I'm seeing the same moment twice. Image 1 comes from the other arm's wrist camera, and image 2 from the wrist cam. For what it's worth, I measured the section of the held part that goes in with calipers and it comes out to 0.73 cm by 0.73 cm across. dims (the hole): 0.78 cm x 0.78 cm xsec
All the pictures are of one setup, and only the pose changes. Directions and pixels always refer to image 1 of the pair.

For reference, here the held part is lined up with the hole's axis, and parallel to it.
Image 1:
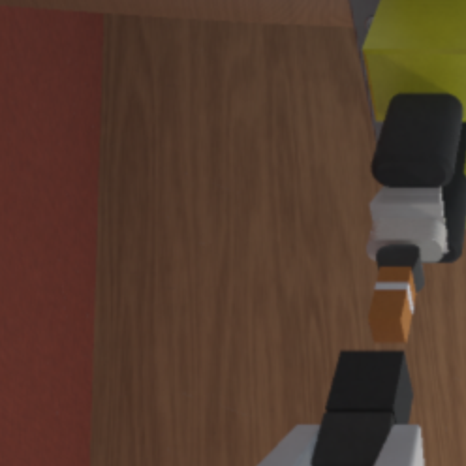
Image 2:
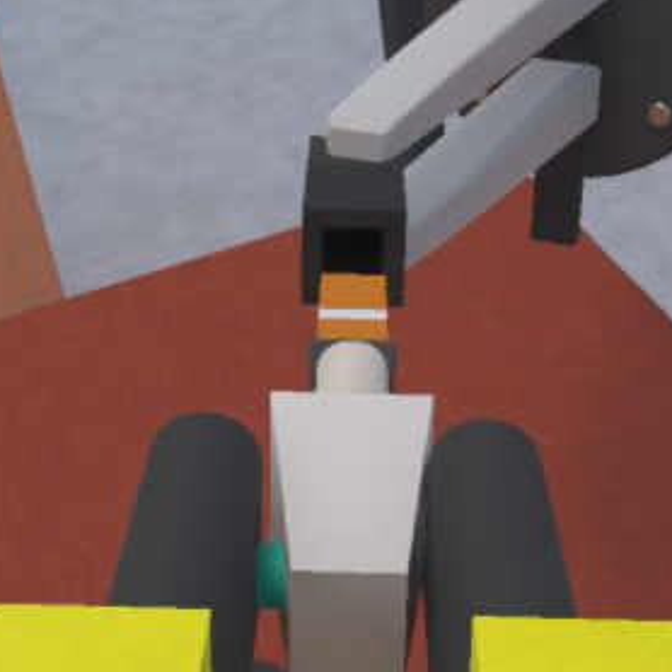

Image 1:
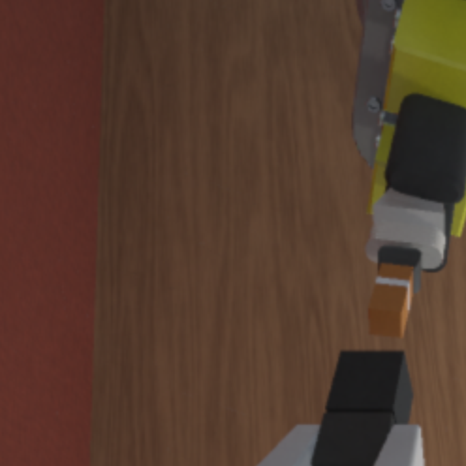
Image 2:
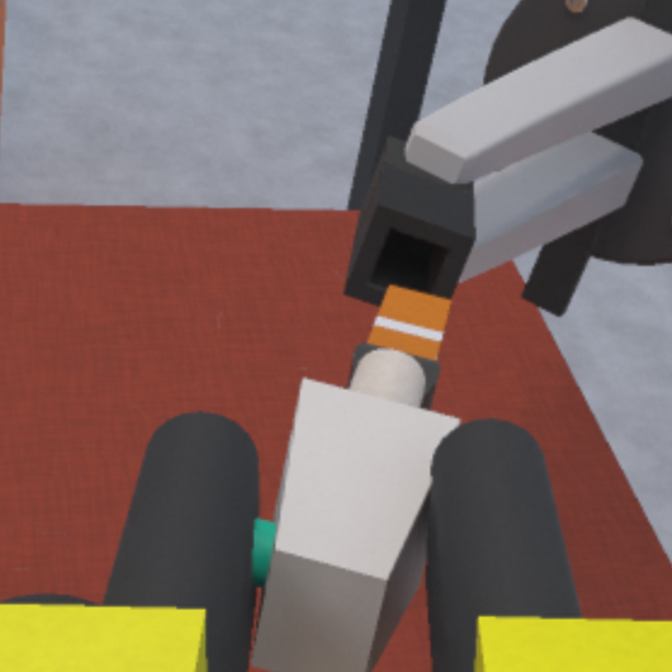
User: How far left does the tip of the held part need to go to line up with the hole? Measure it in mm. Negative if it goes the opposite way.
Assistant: -0.7
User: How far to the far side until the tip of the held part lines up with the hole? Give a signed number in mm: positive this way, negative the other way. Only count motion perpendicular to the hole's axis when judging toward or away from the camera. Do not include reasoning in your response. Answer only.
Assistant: +1.1
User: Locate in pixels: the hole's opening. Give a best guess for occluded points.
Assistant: (378, 373)

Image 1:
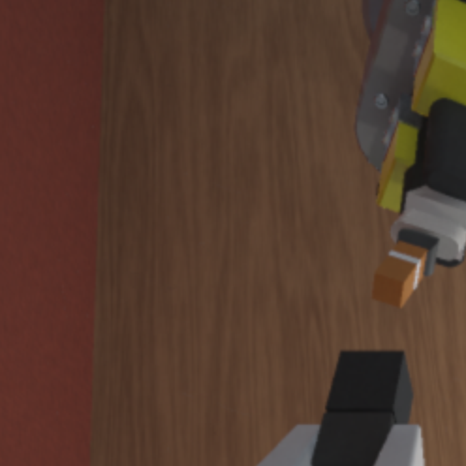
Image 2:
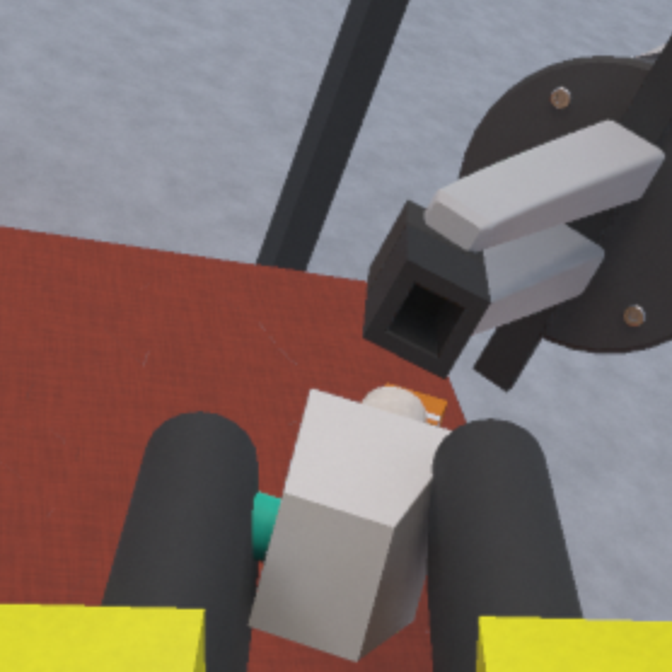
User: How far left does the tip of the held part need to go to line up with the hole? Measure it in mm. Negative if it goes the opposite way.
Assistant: -1.9
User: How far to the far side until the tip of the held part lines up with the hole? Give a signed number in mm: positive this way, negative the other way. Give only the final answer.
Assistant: -2.0
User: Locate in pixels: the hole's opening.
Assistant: (378, 373)
